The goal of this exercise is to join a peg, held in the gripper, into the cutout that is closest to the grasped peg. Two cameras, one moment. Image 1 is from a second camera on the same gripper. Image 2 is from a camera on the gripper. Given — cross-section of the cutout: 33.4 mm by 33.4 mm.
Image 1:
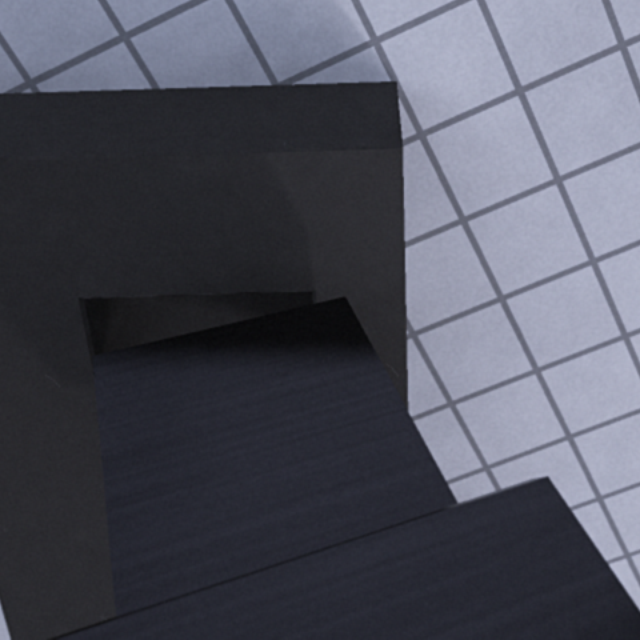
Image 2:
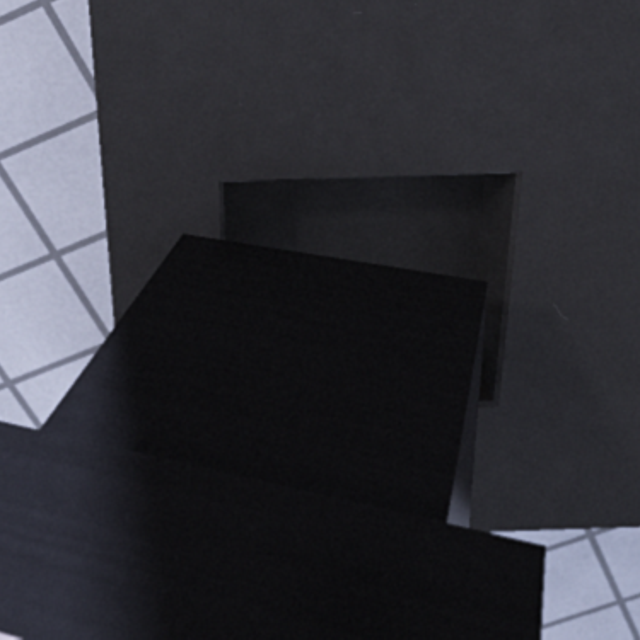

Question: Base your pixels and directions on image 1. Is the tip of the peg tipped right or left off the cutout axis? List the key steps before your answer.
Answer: Tip at (236, 418)
30 mm back along its center line: (292, 607)
If it were straight, that would be at (194, 608)
The difference has a component of 95.9 px right
At about 9.23 px/mm, that's 95.9 / 9.23 = 10.4 mm
Its rear end leans asin(10.4 / 30) = 20° that way, so its tip points left
=> left
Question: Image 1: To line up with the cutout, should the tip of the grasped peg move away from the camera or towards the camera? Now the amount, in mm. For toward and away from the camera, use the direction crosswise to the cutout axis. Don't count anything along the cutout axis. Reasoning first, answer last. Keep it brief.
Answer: Image 1: tip at (236, 418), cutout at (209, 390)
Image 2: tip at (325, 387), cutout at (366, 300)
Let g be the gap along the axis, d the offset away from image 1's camera, and s the offset to the right in image 1
s ≈ 4.8 mm
In image 1 it looks 2.8 mm out along the axis: 0.64 g + 0.77 d - 0.02 s = 2.8
In image 2 it looks 8.3 mm out along the axis: 0.62 g - 0.68 d - 0.39 s = 8.3
Solving: g = 10.7 mm, d = -5.2 mm
=> away, 5.2 mm
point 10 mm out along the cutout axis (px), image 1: (197, 435)
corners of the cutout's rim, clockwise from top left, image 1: (82, 300), (312, 293), (324, 471), (117, 478)
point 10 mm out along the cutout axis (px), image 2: (379, 356)
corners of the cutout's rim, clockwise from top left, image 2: (223, 184), (517, 175), (494, 403), (229, 412)
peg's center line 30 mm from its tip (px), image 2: (247, 597)
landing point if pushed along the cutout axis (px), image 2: (315, 324)
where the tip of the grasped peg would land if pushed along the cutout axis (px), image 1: (247, 370)
